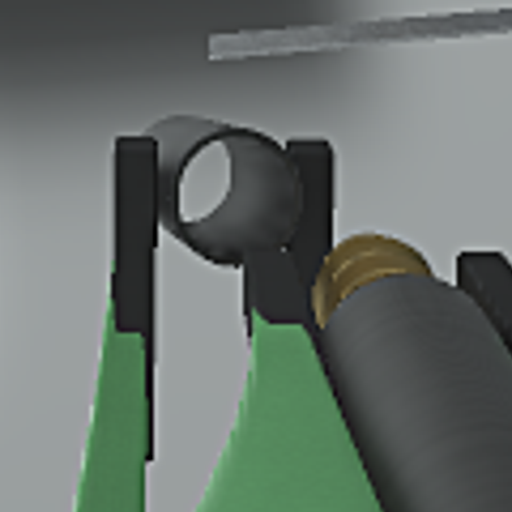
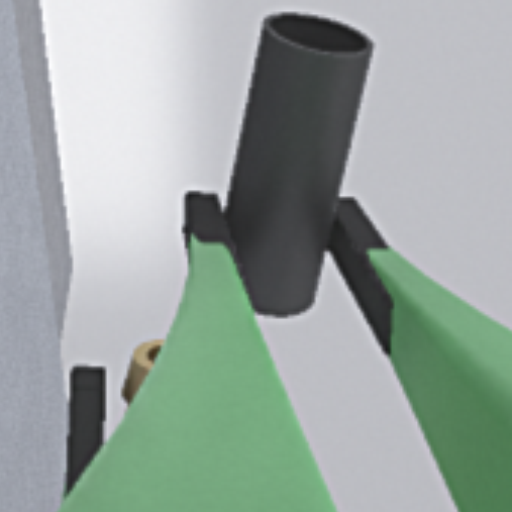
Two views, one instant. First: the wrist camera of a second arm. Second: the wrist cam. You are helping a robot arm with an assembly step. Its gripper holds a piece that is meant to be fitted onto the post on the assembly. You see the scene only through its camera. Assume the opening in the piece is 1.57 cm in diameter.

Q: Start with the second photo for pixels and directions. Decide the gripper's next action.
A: Swing the piece's back end 8° to the left and 10° away from the viewer, pivoting on its leading end. Shift the piece 14.9 mm to the left and 9.5 mm toward the viewer. Then slide it straight on.
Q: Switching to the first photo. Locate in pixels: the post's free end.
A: (367, 279)
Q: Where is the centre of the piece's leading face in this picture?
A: (237, 197)
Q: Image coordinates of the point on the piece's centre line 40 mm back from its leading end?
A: (189, 174)
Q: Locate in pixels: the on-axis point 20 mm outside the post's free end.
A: (345, 230)
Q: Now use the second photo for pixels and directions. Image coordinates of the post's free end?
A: (169, 355)
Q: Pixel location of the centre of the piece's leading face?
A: (262, 285)
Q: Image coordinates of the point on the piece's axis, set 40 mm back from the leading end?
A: (310, 69)
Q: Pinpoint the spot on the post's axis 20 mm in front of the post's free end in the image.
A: (174, 235)
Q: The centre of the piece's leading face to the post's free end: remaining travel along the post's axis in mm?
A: 9.1 mm
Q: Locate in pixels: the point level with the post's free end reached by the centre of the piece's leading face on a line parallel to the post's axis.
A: (260, 337)
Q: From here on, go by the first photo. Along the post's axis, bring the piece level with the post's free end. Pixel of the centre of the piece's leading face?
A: (242, 218)
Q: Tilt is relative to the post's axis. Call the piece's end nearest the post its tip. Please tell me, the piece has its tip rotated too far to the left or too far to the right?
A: Too far to the right.
